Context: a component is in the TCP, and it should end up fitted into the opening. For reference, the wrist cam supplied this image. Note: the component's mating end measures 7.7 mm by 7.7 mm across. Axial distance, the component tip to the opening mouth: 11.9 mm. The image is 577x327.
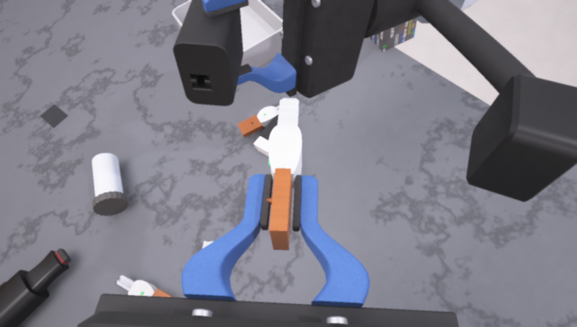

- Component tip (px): (289, 102)
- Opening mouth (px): (200, 82)
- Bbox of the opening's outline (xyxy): [190, 74, 210, 90]
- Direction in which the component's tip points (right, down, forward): [0.06, -0.83, 0.56]
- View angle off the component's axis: 45.8°
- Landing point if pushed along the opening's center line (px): (291, 83)
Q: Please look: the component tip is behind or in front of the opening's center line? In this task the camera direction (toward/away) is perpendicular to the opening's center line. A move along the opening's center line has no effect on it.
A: In front
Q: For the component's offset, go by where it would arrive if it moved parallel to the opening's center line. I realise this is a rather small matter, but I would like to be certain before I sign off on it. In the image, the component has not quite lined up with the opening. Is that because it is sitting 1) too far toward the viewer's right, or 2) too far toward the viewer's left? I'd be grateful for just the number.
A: 1
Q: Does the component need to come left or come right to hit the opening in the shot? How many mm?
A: Left, 39.7 mm
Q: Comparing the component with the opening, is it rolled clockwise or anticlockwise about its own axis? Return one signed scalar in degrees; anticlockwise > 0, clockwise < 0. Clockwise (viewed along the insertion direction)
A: 4.8
